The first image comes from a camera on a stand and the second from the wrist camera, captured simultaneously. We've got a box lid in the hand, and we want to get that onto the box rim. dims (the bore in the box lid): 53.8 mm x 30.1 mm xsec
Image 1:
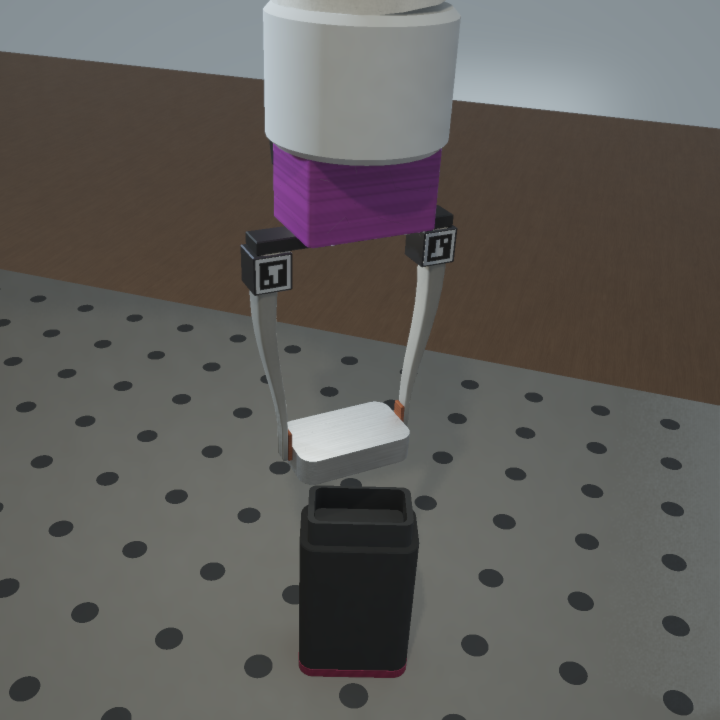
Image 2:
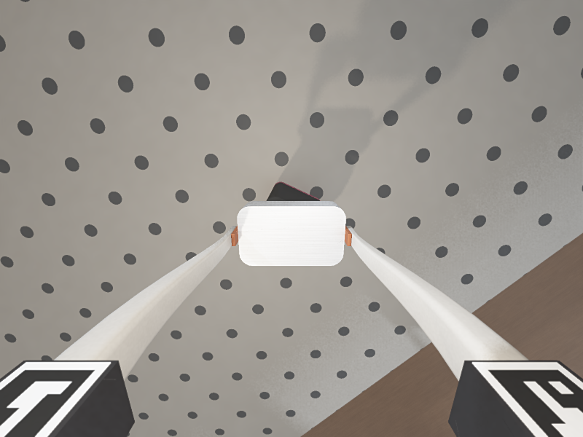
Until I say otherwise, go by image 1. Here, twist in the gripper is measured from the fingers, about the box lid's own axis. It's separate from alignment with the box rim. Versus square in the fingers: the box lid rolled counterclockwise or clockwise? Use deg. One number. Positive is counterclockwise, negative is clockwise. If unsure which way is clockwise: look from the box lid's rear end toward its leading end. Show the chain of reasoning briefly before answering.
Across its leading end, its midline runs from (290, 467) to (396, 439)
Square in the fingers, that would run from (290, 467) to (396, 439)
So it's rolled about 0°
Answer: 0
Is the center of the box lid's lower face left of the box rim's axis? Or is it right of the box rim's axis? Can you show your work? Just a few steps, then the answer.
Leading end at (344, 453), box rim at (360, 504)
Gap along the axis ≈ 23.8 mm
Pushed straight on, it lands at (343, 489)
Its miss has a component of 17.8 px left
Scale that way ≈ 1.95 px/mm
Offset = 17.8 / 1.95 = 9.1 mm
Answer: Left
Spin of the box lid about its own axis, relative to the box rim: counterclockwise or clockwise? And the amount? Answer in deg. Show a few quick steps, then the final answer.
Across its leading end, its midline runs from (290, 467) to (396, 439)
Matched to the box rim, that would run from (286, 451) to (403, 454)
So it's rolled about 25° counterclockwise
Answer: 25 degrees counterclockwise
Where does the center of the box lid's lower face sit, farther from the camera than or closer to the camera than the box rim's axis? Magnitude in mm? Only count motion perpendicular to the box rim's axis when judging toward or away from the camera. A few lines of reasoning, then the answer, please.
Image 1: leading end at (344, 453), box rim at (360, 504)
Image 2: leading end at (291, 228), box rim at (295, 236)
Let g be the gap along the axis, d the offset away from image 1's camera, and s the offset to the right in image 1
s ≈ -9.1 mm
In image 1 it looks 25.2 mm out along the axis: 0.76 g + 0.65 d + 0.01 s = 25.2
In image 2 it looks -4.9 mm out along the axis: 0.35 g - 0.81 d + 0.47 s = -4.9
Solving: g = 23.8 mm, d = 11.1 mm
Answer: 11.1 mm farther
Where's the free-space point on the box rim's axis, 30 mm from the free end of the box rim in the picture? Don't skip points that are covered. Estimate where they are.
(363, 457)
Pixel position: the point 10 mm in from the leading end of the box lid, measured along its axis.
(345, 436)
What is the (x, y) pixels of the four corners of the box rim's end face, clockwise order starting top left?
(309, 485), (410, 487), (414, 525), (307, 523)
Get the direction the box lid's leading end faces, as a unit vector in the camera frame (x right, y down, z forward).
[-0.03, 0.86, 0.52]
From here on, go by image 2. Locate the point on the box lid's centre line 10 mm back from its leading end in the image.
(291, 234)
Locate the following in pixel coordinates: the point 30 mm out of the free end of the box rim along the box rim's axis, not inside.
(296, 254)
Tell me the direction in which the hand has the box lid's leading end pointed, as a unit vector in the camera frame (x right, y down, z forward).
[0.00, -0.28, 0.96]
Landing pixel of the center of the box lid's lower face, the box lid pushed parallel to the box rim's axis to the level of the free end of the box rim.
(291, 218)
